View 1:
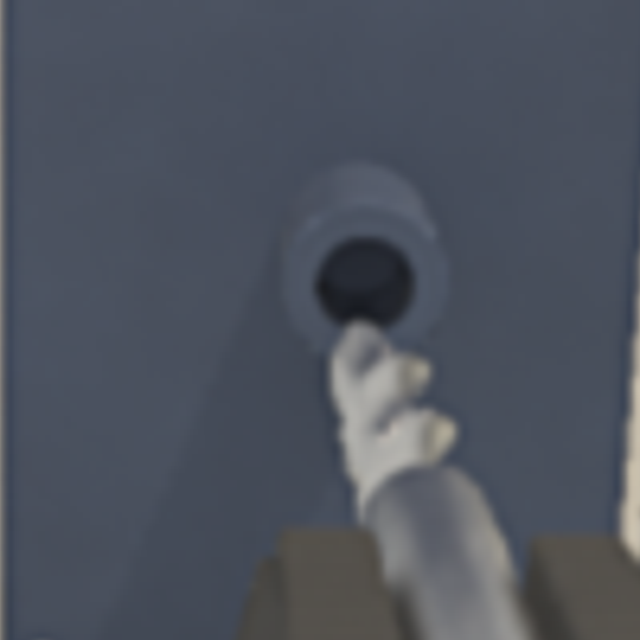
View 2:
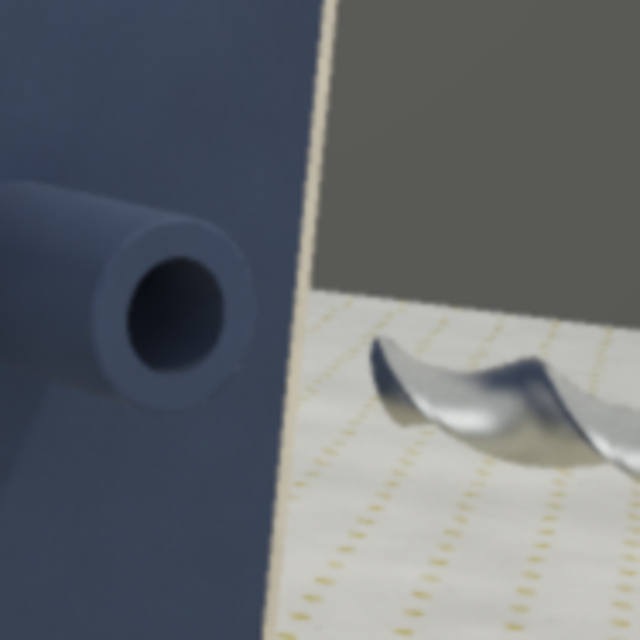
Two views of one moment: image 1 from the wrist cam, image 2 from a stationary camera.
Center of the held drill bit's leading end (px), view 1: (375, 363)
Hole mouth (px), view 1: (365, 285)
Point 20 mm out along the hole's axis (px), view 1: (372, 323)
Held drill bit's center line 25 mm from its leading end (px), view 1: (394, 424)
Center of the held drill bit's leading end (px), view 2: (393, 381)
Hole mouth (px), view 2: (176, 316)
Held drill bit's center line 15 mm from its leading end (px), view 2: (503, 405)
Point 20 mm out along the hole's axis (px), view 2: (293, 348)
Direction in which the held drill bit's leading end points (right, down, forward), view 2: [-0.55, 0.06, 0.84]
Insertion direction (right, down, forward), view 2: [-0.53, 0.03, 0.85]
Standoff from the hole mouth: 35.8 mm
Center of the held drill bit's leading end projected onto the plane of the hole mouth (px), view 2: (173, 319)
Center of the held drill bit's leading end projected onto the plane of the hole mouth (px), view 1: (362, 288)
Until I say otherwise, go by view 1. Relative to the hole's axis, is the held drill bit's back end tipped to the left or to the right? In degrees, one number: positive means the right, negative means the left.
1
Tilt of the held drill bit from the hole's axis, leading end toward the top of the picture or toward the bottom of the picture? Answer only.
Down
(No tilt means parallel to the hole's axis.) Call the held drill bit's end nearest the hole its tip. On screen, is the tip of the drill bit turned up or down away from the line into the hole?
down
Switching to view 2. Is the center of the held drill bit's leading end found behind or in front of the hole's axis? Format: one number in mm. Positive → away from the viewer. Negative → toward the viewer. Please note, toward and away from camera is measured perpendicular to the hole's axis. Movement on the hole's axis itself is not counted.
-0.2
